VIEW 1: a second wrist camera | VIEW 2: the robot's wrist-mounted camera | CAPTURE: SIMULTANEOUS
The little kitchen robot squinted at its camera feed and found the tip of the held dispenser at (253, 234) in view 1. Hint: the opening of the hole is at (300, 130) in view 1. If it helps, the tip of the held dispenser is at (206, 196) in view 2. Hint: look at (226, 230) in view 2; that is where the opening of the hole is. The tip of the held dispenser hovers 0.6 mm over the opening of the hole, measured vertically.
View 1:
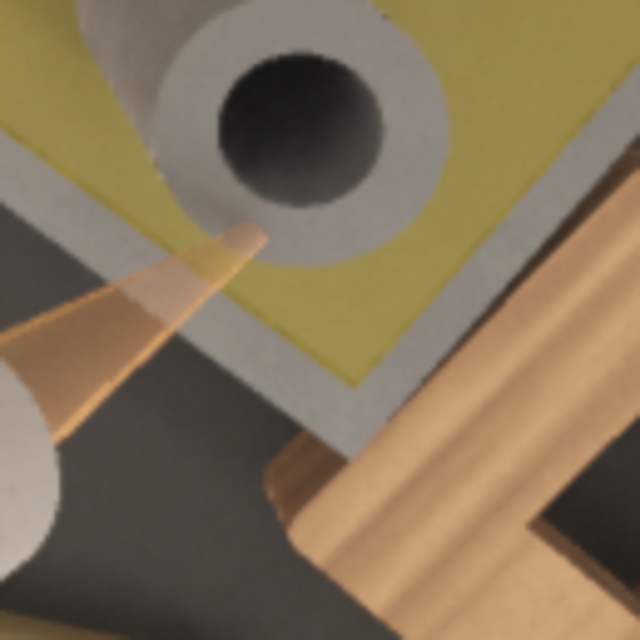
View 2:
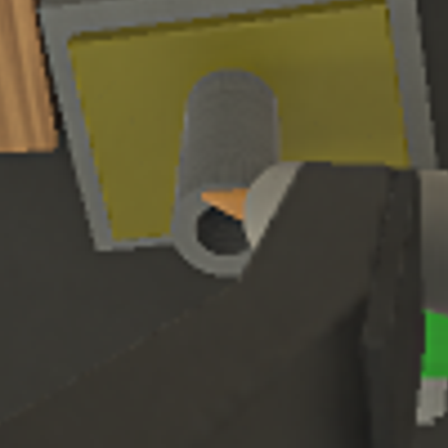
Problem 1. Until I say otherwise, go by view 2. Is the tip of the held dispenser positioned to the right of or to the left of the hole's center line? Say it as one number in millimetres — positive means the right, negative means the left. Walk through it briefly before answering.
Tip at (206, 196), hole at (226, 230)
Gap along the axis ≈ 0.6 mm
Pushed straight in, it lands at (206, 194)
Its miss has a component of 21.4 px to the left
Scale that way ≈ 6.06 px/mm
Offset = 21.4 / 6.06 = 3.5 mm
So: -3.5
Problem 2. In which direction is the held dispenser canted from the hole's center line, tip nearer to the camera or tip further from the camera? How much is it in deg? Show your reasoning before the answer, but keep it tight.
Tip at (206, 196)
50 mm back along its center line: (314, 218)
If it were straight, that would be at (194, 383)
The difference has a component of 140.6 px nearer to the camera
At about 6.24 px/mm, that's 140.6 / 6.24 = 22.5 mm
Its tail end leans asin(22.5 / 50) = 27° that way, so its tip points further from the camera
So: further, 27 degrees
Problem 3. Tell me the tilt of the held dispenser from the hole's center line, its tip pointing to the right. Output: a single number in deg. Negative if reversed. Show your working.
Tip at (206, 196)
50 mm back along its center line: (314, 218)
If it were straight, that would be at (194, 383)
The difference has a component of 110.8 px to the right
At about 7.77 px/mm, that's 110.8 / 7.77 = 14.3 mm
Its tail end leans asin(14.3 / 50) = 17° that way, so its tip points to the left
So: -17
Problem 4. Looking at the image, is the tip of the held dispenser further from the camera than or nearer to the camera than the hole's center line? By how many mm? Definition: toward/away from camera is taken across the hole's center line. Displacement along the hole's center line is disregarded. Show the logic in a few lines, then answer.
View 2: tip at (206, 196), hole at (226, 230)
View 1: tip at (253, 234), hole at (300, 130)
Let g be the gap along the axis, d the offset away from view 2's camera, and s the offset to the right in view 2
s ≈ -3.5 mm
In view 2 it looks -5.4 mm out along the axis: 0.52 g + 0.85 d + 0.01 s = -5.4
In view 1 it looks -6.6 mm across the axis (right is positive): 1.0 d - 0.02 s = -6.6
Solving: g = 0.6 mm, d = -6.7 mm
So: nearer, 6.7 mm
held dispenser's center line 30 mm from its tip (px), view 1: (43, 376)
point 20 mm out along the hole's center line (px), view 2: (223, 297)
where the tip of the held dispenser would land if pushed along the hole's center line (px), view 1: (252, 232)
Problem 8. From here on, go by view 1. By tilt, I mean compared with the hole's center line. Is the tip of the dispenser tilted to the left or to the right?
The tip is tilted to the right.
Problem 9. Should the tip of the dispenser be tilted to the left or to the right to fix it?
The tip should be tilted to the left.
